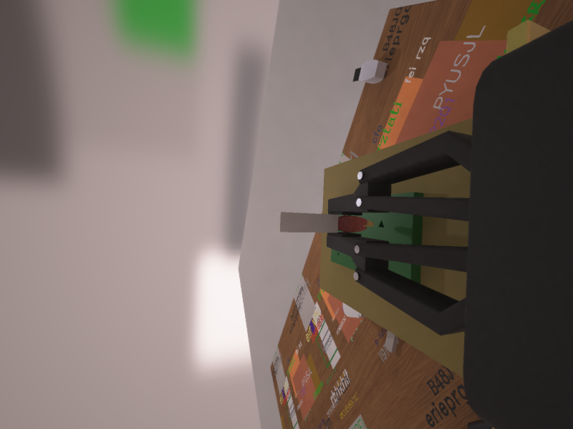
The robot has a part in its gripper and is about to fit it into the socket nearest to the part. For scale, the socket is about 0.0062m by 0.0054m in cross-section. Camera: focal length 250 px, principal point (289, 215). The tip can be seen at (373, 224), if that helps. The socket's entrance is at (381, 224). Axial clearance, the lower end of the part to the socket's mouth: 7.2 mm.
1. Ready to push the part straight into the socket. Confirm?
Yes. It's lined up and straight, so slide it straight in.
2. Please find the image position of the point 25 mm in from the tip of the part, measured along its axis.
(344, 223)
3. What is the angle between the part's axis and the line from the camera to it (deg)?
51.5
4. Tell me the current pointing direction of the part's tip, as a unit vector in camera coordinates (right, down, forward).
[0.94, 0.04, 0.34]
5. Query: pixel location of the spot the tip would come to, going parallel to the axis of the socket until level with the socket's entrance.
(381, 224)
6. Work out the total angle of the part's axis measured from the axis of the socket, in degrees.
0.0
